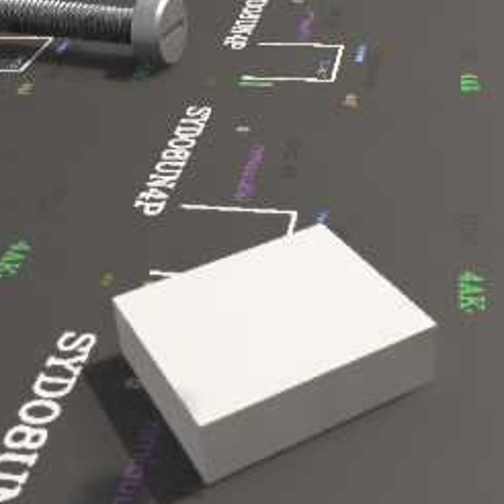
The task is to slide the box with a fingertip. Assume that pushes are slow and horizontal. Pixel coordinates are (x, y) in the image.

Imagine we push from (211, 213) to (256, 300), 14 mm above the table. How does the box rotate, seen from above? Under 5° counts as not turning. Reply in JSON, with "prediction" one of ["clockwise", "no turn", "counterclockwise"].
{"prediction": "no turn"}
